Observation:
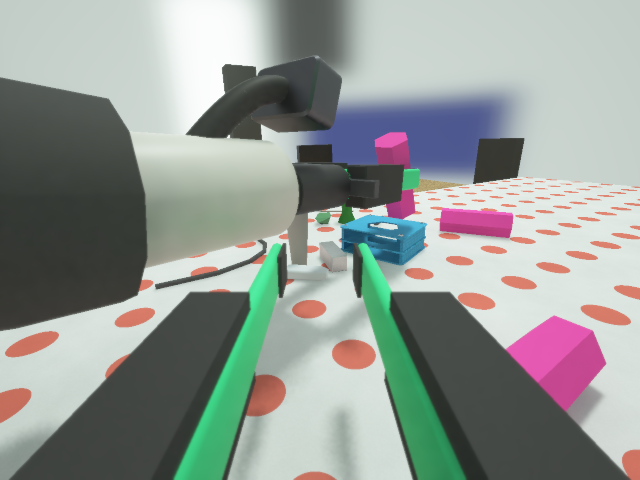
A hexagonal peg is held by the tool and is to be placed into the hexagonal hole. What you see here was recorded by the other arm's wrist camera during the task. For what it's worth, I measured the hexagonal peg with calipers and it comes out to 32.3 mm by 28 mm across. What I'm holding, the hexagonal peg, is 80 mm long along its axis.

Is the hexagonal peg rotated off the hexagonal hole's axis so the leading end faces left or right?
right
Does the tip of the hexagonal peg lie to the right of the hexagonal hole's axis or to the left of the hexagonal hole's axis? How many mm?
right, 18 mm
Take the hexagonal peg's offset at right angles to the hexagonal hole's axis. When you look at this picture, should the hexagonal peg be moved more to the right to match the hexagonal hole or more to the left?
left
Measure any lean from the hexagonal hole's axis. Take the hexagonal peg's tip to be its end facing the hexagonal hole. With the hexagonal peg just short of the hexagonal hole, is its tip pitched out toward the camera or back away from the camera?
Back away from the camera
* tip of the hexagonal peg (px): (401, 210)
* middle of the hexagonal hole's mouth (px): (382, 225)
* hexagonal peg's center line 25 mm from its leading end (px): (398, 190)
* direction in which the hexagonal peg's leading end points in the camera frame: [0.29, 0.74, 0.61]
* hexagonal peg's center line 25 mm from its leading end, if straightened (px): (402, 186)
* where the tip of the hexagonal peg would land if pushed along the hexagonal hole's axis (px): (400, 225)
